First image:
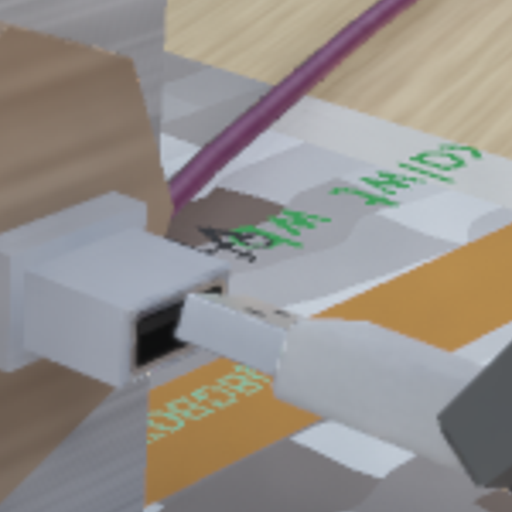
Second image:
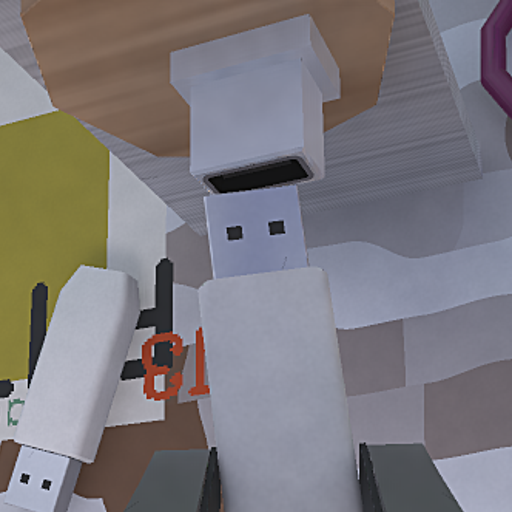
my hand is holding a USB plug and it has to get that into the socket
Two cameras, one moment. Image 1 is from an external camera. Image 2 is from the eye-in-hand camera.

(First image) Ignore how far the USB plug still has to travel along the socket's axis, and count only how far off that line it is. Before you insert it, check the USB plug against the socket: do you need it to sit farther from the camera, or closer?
Farther

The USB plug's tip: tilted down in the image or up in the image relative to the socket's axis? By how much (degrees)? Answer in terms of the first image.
0 degrees

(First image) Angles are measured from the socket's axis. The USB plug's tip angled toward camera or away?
toward

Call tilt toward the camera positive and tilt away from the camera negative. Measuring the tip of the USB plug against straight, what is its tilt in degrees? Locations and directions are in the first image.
+6°

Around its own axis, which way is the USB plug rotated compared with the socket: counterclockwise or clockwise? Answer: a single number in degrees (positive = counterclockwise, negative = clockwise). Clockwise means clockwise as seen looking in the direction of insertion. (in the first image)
-20

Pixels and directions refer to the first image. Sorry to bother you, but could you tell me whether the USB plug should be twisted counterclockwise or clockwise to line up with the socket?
Counterclockwise
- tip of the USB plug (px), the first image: [211, 316]
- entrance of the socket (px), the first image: [178, 325]
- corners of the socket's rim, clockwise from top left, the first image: [136, 320], [221, 283], [219, 331], [134, 369]
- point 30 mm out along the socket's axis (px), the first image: [433, 425]
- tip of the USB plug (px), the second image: [250, 197]
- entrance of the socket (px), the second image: [258, 177]
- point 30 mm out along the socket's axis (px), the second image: [261, 396]
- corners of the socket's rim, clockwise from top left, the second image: [206, 178], [296, 157], [309, 176], [222, 195]
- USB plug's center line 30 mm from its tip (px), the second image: [281, 422]
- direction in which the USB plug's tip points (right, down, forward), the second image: [-0.13, -0.97, 0.23]
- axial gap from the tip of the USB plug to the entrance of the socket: 4.1 mm
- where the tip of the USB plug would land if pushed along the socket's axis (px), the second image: [250, 169]
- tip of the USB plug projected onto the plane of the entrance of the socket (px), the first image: [179, 303]
